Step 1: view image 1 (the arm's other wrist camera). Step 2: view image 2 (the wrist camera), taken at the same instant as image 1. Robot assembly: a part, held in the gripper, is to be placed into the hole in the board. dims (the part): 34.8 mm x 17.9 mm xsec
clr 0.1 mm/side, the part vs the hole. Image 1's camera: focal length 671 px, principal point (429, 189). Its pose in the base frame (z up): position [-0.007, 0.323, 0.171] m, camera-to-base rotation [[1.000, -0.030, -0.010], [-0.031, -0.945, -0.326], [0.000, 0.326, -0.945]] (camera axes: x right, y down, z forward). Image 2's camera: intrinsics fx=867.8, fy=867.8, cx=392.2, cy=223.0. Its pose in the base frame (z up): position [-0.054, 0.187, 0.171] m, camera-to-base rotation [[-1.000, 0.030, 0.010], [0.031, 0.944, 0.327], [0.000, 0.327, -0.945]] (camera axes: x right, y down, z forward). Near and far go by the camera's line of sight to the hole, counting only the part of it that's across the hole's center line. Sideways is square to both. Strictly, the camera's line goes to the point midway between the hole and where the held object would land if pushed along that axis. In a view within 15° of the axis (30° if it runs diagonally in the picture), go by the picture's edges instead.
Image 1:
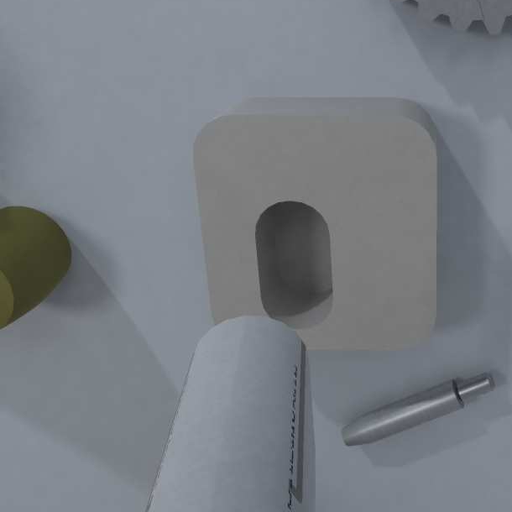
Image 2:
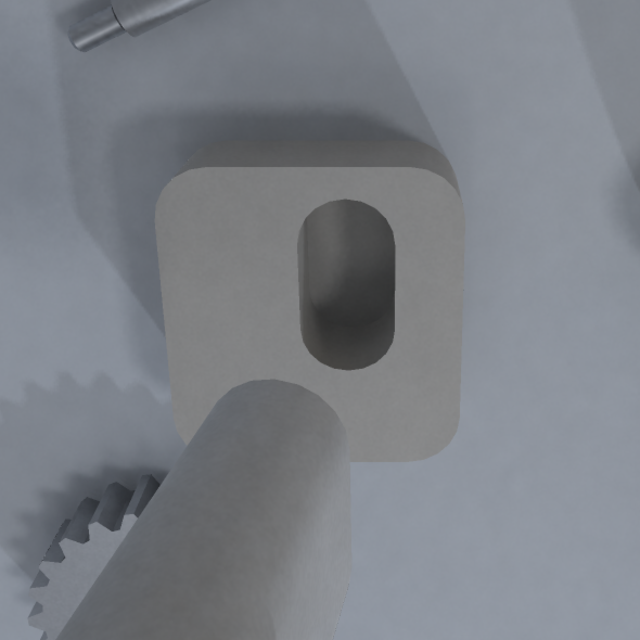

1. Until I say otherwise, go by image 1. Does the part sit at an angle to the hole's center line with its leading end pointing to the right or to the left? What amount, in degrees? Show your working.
Leading end at (256, 406)
20 mm back along its center line: (244, 498)
If it were straight, that would be at (220, 499)
The difference has a component of 21.9 px to the right
At about 7.43 px/mm, that's 21.9 / 7.43 = 2.9 mm
Its back end leans asin(2.9 / 20) = 8° that way, so its leading end points to the left
Answer: 8 degrees left
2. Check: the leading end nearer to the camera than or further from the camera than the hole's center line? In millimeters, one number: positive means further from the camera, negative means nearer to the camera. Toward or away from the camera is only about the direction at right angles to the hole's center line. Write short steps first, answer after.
Image 1: leading end at (256, 406), hole at (294, 267)
Image 2: leading end at (283, 497), hole at (346, 287)
Let g be the gap along the axis, d the offset away from image 1's camera, and s the offset to the right in image 1
s ≈ 3.4 mm
In image 1 it looks 23.0 mm out along the axis: 0.47 g + 0.88 d - 0.02 s = 23.0
In image 2 it looks 27.1 mm out along the axis: 0.4 g - 0.88 d - 0.25 s = 27.1
Solving: g = 58.6 mm, d = -5.1 mm
Answer: -5.1
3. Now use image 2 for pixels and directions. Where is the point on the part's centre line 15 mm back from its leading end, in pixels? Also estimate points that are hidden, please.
(245, 581)
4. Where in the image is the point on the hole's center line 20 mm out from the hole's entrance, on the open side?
(341, 335)
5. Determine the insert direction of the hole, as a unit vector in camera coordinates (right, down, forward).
[0.00, -0.33, 0.94]
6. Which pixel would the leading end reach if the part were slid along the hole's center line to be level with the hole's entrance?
(320, 303)
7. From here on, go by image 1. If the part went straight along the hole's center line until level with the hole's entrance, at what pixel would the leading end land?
(314, 255)
